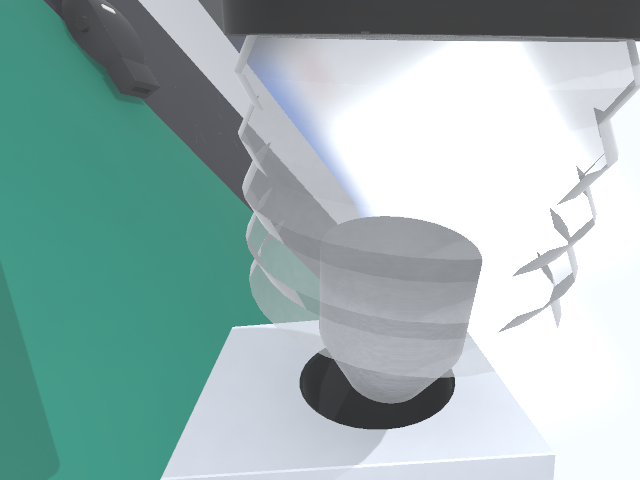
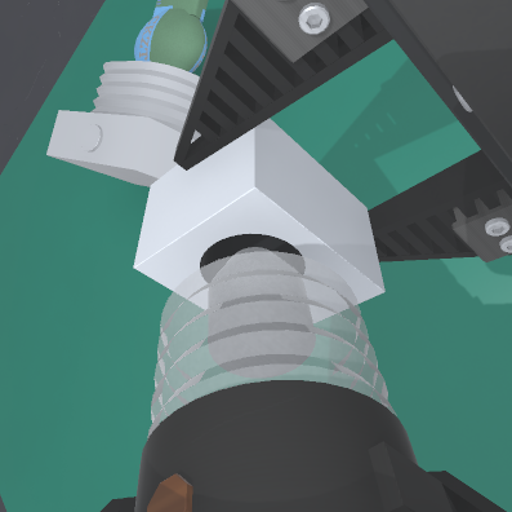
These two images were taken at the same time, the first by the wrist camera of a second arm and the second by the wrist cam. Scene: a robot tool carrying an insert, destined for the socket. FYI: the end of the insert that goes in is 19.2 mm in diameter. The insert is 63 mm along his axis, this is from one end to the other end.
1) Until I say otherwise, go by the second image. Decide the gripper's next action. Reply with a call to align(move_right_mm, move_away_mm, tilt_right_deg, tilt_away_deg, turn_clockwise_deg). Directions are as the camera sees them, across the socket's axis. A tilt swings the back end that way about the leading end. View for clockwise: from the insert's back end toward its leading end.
align(-0.3, 2.0, -4, 12, 0)
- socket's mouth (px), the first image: (375, 374)
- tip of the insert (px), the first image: (384, 371)
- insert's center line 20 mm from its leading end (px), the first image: (398, 249)
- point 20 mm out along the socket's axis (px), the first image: (366, 246)
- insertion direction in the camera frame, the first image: [0.09, 0.96, 0.26]
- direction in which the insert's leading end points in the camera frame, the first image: [-0.01, 0.90, 0.44]
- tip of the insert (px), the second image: (253, 268)
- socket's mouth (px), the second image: (252, 268)
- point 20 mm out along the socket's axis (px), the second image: (252, 353)
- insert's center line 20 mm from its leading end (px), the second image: (261, 341)
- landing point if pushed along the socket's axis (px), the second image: (253, 263)
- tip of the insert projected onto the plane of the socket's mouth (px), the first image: (385, 380)
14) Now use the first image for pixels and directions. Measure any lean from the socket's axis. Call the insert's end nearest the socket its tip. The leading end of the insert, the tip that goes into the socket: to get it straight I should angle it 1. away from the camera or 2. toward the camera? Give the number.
2
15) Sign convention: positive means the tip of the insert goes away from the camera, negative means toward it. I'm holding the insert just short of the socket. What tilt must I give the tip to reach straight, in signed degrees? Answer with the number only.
-10
